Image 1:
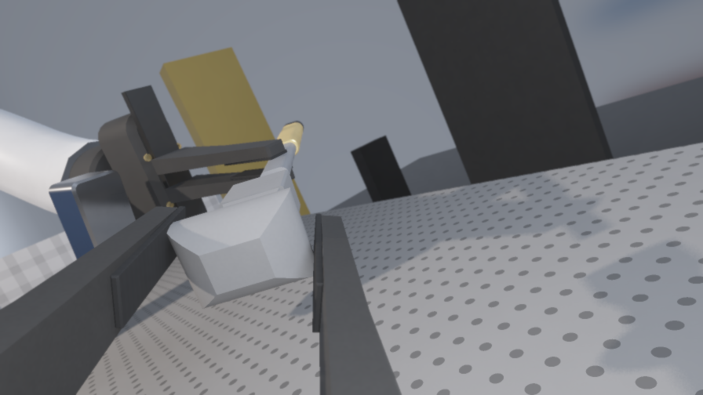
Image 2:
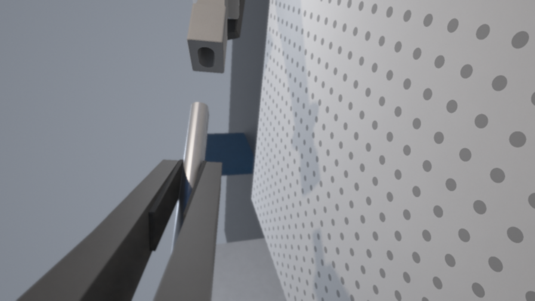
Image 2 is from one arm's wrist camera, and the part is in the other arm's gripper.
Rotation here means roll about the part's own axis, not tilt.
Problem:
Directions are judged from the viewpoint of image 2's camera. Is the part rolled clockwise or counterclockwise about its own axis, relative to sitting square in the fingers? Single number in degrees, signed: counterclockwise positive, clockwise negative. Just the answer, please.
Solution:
-21
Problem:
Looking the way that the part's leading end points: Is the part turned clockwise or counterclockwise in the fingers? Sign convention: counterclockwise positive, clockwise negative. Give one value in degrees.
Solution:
21
